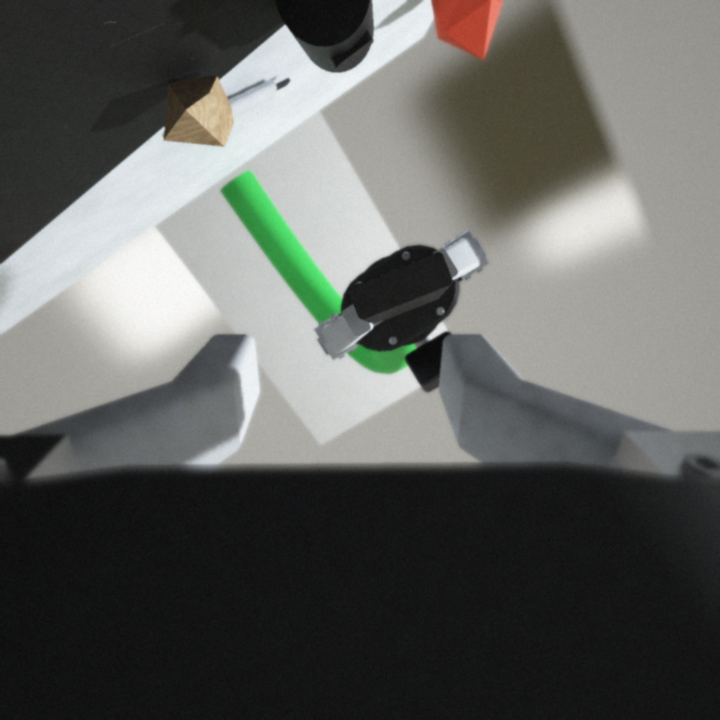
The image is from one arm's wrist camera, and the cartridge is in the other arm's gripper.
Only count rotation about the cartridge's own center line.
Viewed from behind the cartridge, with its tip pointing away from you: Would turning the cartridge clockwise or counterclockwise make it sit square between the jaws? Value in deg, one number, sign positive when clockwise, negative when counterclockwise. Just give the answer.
11

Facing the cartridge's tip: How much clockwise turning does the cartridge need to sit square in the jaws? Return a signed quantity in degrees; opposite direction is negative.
-11

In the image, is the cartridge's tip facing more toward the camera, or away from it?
Toward
